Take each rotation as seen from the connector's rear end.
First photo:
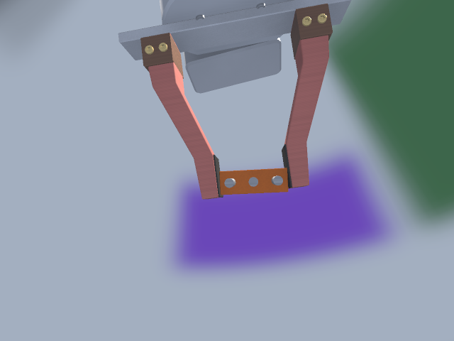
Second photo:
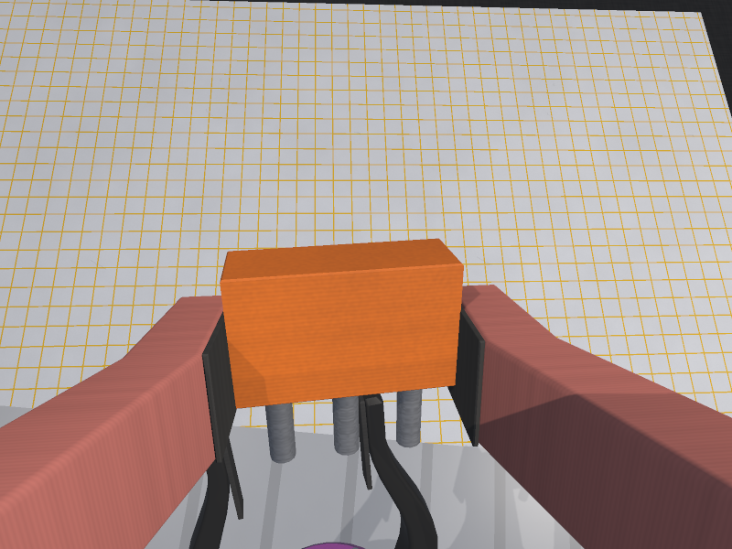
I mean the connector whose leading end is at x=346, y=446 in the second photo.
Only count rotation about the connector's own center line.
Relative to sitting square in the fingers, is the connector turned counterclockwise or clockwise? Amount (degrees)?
5 degrees counterclockwise
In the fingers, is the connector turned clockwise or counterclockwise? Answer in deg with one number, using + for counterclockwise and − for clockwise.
+5
